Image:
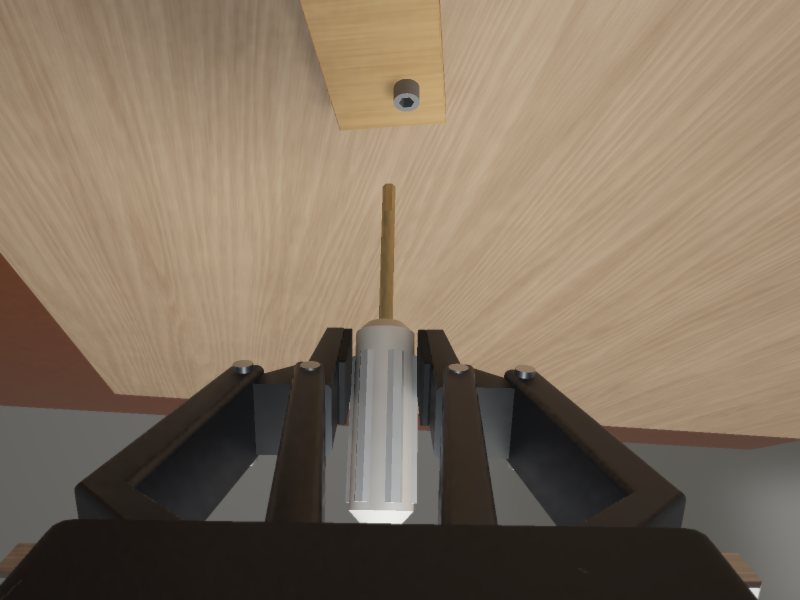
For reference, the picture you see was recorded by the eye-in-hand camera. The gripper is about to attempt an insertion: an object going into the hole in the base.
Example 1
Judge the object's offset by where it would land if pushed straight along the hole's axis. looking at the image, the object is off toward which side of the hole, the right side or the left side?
the left side
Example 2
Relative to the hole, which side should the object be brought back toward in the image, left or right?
Right
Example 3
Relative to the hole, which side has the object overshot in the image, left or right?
Left
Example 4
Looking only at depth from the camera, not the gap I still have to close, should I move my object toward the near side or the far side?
Toward the near side.
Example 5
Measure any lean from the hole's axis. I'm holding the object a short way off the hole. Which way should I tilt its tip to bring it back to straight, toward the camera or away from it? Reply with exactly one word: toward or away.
away
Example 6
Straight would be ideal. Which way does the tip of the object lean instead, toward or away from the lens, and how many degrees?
Toward the lens, 2.6°
